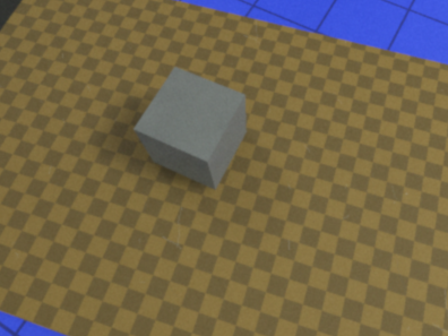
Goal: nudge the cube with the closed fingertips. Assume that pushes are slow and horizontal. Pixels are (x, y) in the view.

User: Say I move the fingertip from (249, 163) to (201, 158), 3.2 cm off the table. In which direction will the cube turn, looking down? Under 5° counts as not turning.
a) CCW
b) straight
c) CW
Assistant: c
